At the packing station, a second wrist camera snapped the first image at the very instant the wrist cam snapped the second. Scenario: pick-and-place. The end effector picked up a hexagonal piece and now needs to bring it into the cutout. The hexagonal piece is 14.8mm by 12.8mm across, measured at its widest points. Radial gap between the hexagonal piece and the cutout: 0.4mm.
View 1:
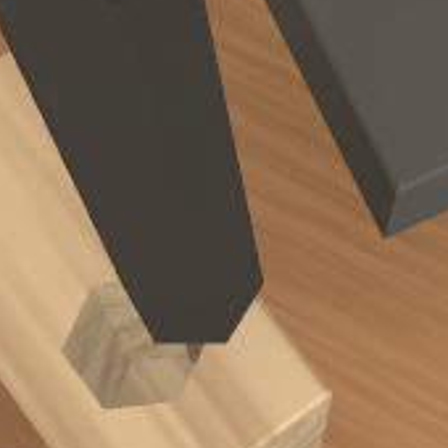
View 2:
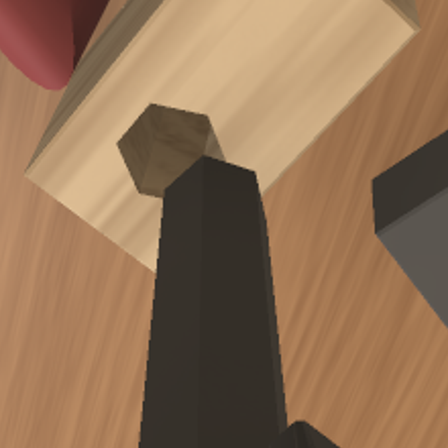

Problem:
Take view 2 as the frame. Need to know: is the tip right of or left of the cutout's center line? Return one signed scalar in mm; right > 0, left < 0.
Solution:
7.3
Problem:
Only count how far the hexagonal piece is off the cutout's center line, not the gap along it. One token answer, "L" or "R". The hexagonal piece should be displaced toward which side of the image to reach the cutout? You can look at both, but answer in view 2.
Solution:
L
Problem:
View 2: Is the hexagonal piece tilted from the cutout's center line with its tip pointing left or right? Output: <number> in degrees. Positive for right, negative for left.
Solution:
-3
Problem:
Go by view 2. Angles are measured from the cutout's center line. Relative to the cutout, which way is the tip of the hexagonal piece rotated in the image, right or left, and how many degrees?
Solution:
Left, 3 degrees
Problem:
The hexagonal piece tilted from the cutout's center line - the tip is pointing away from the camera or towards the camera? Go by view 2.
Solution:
Away
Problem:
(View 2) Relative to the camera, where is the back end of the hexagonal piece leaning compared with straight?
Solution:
Toward the camera
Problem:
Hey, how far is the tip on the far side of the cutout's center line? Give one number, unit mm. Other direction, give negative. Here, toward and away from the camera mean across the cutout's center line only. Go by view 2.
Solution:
3.4
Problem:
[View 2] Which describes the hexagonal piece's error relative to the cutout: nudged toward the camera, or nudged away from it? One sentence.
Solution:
It's nudged away from the camera.
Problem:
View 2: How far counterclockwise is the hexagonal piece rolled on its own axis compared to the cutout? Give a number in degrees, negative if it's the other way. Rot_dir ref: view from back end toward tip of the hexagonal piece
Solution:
-8
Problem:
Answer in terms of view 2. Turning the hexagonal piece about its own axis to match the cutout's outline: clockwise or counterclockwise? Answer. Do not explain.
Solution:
Counterclockwise
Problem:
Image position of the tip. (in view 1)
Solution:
(193,285)
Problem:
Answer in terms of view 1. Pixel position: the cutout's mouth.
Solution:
(135,342)
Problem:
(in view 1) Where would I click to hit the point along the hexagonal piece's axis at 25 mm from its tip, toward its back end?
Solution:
(161,191)
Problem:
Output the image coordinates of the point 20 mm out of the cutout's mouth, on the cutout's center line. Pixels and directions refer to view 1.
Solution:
(116,298)
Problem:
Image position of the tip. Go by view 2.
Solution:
(216,204)
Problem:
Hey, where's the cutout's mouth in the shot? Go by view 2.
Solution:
(172,155)
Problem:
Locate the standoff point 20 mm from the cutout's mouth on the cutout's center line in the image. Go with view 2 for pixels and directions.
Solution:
(155,219)
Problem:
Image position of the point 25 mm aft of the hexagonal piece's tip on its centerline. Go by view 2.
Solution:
(216,278)
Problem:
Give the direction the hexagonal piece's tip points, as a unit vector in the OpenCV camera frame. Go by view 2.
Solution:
[-0.11, -0.54, 0.84]
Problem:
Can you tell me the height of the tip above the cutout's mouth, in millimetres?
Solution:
4.7
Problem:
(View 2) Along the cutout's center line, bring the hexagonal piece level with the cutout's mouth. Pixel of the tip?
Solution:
(218,190)
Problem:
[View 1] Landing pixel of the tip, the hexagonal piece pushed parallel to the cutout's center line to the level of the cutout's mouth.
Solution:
(195,295)
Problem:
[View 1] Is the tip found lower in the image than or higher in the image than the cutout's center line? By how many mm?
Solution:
5.0 mm higher
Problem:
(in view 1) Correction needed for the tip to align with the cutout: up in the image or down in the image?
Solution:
Down
